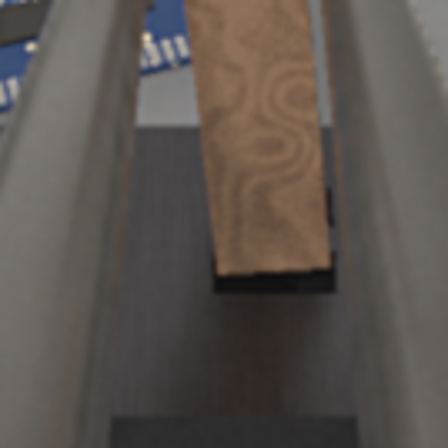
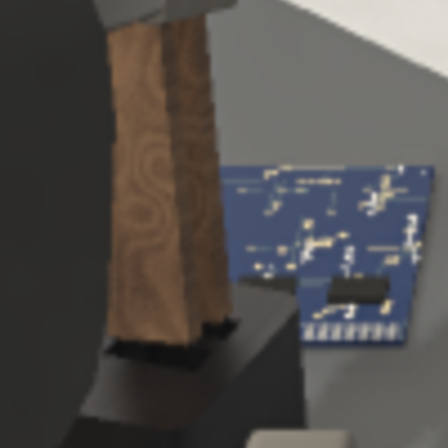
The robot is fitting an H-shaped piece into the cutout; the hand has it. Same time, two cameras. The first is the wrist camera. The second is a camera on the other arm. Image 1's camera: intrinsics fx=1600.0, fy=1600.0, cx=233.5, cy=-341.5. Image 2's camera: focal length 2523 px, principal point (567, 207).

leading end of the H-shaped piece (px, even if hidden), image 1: (273, 232)
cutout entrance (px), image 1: (273, 239)
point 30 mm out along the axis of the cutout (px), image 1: (278, 37)
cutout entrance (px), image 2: (173, 337)
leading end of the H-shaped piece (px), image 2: (171, 328)
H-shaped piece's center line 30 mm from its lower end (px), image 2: (147, 89)
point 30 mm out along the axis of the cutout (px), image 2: (150, 114)
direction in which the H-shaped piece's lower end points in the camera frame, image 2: [0.04, 0.95, 0.30]
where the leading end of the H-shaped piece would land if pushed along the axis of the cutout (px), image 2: (172, 338)
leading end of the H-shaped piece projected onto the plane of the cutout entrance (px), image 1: (273, 240)
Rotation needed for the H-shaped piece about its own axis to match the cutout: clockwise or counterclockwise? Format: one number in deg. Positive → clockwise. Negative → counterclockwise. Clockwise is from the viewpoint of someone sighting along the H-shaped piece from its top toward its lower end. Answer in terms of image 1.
0
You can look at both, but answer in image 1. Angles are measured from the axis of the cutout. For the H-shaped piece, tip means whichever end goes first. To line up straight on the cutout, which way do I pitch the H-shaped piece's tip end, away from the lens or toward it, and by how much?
Away from the lens, 9°
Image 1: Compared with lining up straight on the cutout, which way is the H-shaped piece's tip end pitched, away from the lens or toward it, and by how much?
Toward the lens, 9°
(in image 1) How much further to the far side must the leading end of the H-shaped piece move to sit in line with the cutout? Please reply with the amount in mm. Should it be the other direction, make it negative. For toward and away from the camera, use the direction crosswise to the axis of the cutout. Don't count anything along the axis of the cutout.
+0.2
